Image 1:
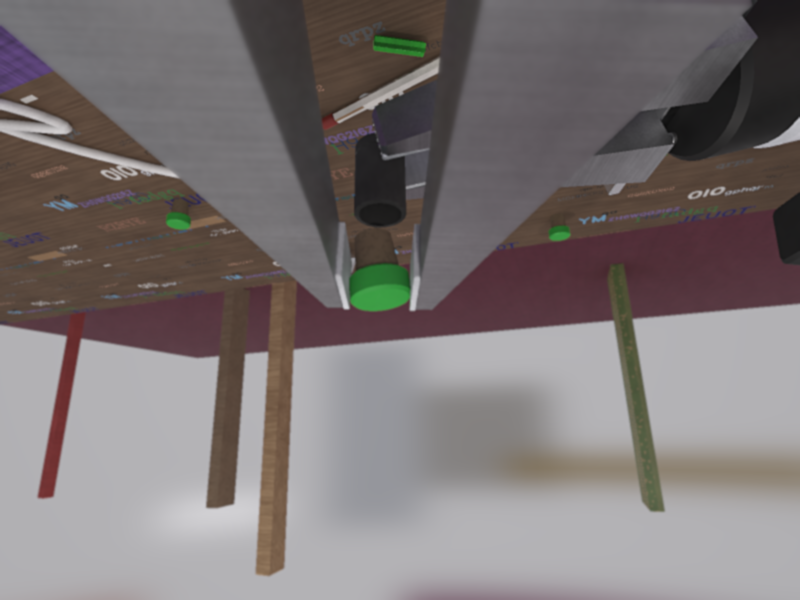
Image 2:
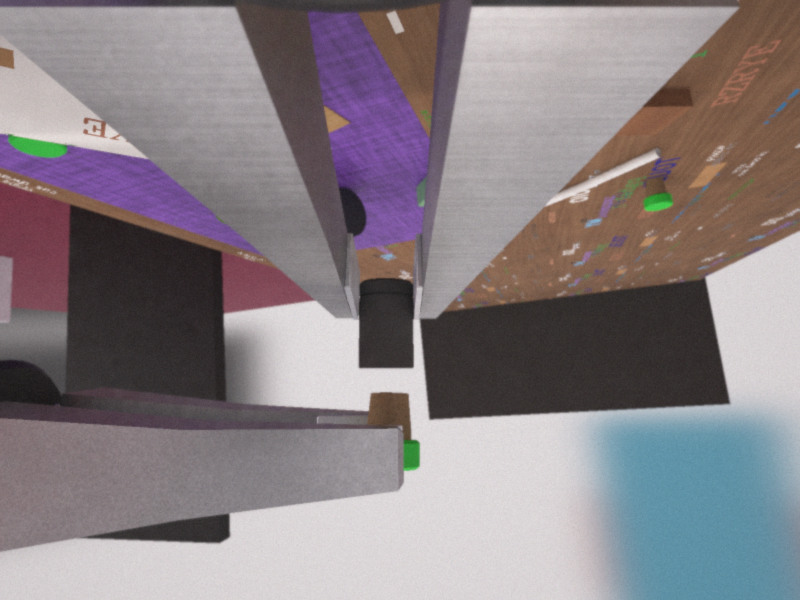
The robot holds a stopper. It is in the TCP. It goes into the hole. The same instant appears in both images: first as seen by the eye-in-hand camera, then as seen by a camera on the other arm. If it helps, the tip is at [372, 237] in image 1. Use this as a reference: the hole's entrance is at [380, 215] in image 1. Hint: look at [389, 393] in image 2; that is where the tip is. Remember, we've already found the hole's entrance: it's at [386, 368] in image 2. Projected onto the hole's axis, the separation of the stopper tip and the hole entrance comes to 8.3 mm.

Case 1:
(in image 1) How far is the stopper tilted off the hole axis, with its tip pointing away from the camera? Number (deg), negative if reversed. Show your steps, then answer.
If it were straight, the stopper would be seen about 62° from end-on
It's seen about 60° from end-on
Its rear end leans 62 - 60 = 2° nearer to the camera, so its tip points further from the camera
Final answer: +2

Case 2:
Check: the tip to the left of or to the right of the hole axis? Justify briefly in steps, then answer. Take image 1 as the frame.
Tip at [372, 237], hole at [380, 215]
Gap along the axis ≈ 8.3 mm
Pushed straight in, it lands at [372, 217]
Its miss has a component of 7.3 px to the left
Scale that way ≈ 2.86 px/mm
Offset = 7.3 / 2.86 = 2.6 mm
Final answer: Left

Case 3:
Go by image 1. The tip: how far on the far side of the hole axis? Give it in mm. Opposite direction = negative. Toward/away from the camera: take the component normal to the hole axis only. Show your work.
Image 1: tip at [372, 237], hole at [380, 215]
Image 2: tip at [389, 393], hole at [386, 368]
Let g be the gap along the axis, d the offset away from image 1's camera, and s the offset to the right in image 1
s ≈ -2.6 mm
In image 1 it looks 7.8 mm out along the axis: 0.85 g + 0.52 d = 7.8
In image 2 it looks 1.2 mm across the axis (right is positive): 1.0 d + 0.06 s = 1.2
Solving: g = 8.3 mm, d = 1.4 mm
Final answer: +1.4

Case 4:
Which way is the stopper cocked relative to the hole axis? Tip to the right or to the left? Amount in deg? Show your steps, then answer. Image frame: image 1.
Tip at [372, 237]
20 mm back along its center line: [380, 290]
If it were straight, that would be at [372, 291]
The difference has a component of 7.7 px to the right
At about 3.04 px/mm, that's 7.7 / 3.04 = 2.5 mm
Its rear end leans asin(2.5 / 20) = 7° that way, so its tip points to the left
Final answer: Left, 7 degrees
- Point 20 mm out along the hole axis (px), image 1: [380, 267]
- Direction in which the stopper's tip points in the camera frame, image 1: [-0.15, -0.92, 0.37]
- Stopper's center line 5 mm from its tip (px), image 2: [389, 409]
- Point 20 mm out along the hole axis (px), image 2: [385, 431]
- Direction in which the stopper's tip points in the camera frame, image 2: [0.01, -0.96, 0.28]
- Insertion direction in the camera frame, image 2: [0.00, -0.99, 0.15]
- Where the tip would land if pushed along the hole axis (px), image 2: [389, 368]
